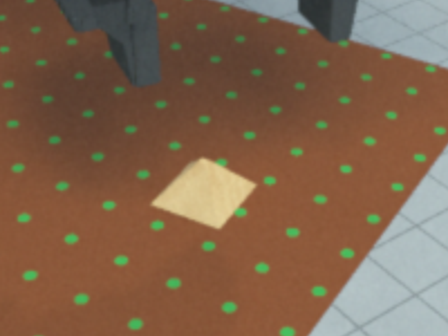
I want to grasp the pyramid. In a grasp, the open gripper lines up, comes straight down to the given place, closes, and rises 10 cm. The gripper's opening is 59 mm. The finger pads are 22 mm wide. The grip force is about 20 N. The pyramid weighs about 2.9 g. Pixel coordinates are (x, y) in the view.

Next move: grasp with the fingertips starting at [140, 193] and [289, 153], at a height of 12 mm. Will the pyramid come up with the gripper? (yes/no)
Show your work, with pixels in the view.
Way in: clear.
The fingers overlap it by 3 mm from their tips.
They meet a corner or a slope.
That's too steep for friction to hold.
Answer: no
